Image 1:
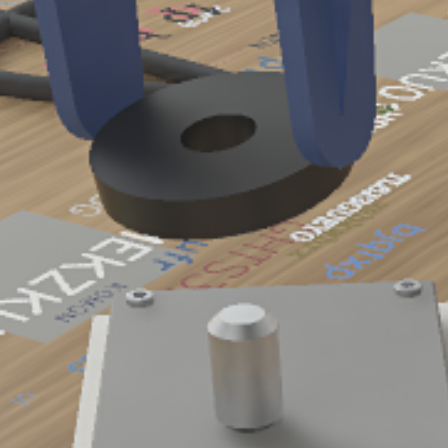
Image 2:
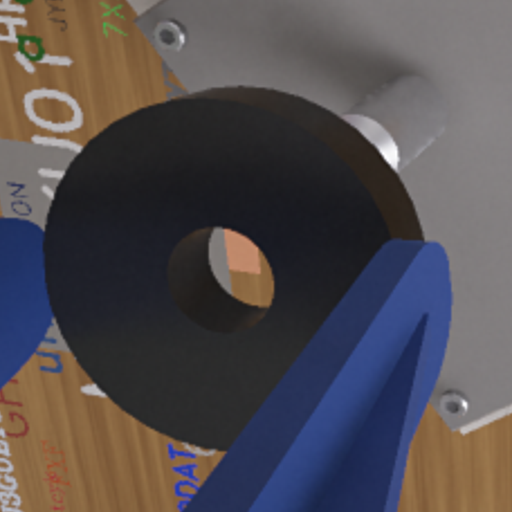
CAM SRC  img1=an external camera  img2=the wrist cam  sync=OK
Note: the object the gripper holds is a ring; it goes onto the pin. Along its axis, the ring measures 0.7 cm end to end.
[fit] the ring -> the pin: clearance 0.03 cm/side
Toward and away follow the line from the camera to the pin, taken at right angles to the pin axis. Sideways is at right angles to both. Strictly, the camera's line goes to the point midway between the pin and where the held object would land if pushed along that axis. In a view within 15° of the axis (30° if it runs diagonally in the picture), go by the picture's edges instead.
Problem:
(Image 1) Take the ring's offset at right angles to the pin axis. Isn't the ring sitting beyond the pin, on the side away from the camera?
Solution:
Yes
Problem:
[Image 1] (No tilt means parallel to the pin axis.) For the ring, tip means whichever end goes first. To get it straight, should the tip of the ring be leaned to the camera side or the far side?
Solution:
Lean it 6° to the camera side.
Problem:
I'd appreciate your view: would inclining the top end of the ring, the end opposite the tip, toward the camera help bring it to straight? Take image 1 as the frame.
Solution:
No
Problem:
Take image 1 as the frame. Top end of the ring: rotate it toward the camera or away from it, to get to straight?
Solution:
Away
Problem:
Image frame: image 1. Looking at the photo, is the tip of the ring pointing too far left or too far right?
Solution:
It's pointing too far right.
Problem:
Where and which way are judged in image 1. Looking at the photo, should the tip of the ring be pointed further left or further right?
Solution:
It should be pointed further left.
